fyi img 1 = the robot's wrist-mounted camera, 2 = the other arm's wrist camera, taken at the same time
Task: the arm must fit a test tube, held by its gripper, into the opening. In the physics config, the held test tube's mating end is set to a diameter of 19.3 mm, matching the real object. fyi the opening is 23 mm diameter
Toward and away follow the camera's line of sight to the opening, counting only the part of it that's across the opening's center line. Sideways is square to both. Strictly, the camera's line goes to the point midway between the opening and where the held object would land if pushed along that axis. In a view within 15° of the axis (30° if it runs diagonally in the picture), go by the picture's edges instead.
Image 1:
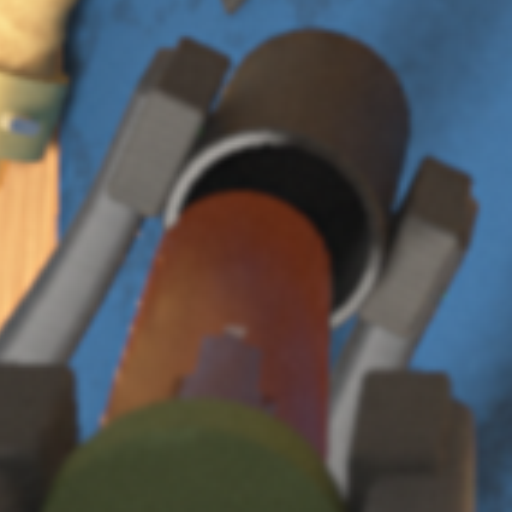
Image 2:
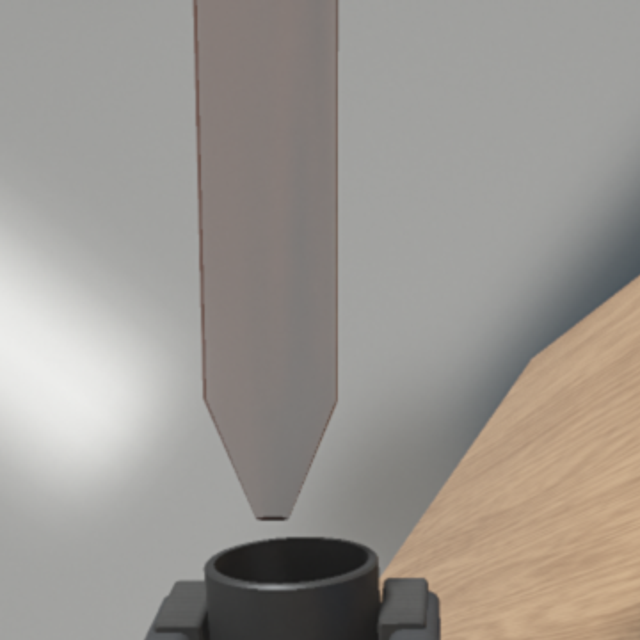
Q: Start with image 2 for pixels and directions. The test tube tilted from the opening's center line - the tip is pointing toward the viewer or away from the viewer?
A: Toward
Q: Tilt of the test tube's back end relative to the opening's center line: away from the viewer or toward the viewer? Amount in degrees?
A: 6.3 degrees away
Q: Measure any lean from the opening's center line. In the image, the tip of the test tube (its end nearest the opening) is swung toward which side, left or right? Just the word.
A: left
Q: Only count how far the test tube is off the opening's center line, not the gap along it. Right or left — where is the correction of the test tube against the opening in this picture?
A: Right
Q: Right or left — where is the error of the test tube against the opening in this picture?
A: Left
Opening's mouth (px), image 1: (273, 239)
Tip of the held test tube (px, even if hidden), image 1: (247, 246)
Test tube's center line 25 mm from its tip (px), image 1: (238, 298)
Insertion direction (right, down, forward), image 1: [0.01, -0.38, 0.93]
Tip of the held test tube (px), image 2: (272, 518)
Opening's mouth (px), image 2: (291, 559)
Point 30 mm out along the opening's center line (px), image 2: (278, 356)
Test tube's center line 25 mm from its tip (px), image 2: (270, 345)
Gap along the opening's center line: 6.4 mm
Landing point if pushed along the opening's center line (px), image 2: (275, 559)
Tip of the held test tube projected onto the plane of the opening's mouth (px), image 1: (253, 229)
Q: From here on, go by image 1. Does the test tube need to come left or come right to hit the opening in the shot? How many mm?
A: Right, 2.5 mm
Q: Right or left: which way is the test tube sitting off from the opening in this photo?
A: left
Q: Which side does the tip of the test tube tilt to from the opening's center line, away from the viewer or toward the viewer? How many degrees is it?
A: 6.5 degrees away
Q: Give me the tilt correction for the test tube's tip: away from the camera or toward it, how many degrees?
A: Toward the camera, 6.5°
